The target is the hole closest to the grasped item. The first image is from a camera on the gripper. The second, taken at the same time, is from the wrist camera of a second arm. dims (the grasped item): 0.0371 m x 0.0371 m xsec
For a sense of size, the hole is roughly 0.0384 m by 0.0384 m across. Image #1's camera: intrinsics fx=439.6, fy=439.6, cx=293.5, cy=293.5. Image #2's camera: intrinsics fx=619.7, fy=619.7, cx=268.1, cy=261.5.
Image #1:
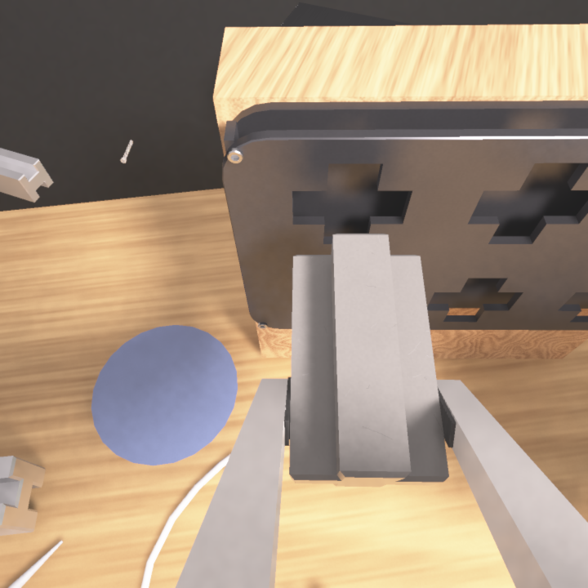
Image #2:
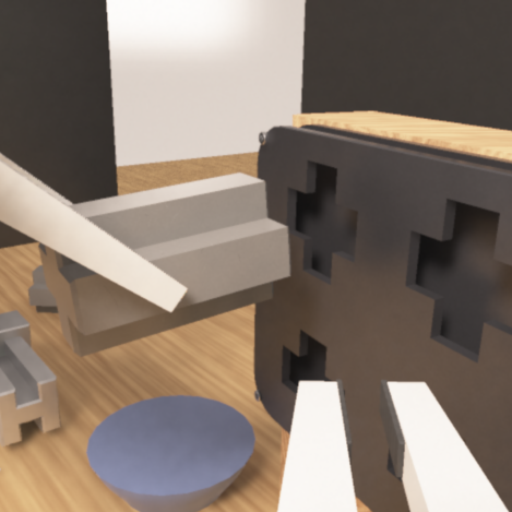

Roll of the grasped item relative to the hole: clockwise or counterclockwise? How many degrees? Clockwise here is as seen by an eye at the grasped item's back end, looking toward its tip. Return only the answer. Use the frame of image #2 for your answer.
0.6° counterclockwise

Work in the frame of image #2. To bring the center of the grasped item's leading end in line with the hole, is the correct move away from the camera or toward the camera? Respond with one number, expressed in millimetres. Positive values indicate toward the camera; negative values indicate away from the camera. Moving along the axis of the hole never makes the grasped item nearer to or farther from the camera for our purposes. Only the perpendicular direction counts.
0.3

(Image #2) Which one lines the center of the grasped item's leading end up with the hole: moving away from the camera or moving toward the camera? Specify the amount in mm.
0.3 mm toward

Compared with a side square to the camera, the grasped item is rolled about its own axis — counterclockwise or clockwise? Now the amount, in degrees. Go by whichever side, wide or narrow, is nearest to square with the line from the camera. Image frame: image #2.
21.0° clockwise

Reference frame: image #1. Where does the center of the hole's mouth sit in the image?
[349, 208]

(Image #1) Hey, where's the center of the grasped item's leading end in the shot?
[353, 265]

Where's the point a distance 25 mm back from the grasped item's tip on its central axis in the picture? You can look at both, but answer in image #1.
[357, 341]

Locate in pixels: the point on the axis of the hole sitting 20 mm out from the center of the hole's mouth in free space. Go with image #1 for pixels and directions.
[353, 256]

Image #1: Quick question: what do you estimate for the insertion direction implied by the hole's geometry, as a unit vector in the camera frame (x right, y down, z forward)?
[0.01, -0.85, 0.53]

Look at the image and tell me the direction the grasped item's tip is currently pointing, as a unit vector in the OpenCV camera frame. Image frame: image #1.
[0.01, -0.89, 0.45]

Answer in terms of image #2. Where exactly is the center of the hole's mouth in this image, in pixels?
[319, 222]

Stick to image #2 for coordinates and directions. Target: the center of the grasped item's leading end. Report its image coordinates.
[259, 234]

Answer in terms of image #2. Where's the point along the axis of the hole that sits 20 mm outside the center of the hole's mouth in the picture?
[266, 230]

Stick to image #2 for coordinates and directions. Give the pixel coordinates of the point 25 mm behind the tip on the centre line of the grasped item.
[185, 253]

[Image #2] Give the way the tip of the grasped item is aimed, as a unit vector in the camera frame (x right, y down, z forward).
[0.86, -0.23, 0.46]

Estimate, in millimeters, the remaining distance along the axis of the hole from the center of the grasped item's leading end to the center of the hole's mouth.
22.5 mm

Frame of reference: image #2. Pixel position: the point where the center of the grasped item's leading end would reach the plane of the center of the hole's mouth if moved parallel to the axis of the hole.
[318, 226]

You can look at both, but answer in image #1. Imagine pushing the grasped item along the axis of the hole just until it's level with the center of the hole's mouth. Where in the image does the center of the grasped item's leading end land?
[349, 210]

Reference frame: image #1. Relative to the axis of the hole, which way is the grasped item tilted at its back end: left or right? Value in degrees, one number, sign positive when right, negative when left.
-1.0
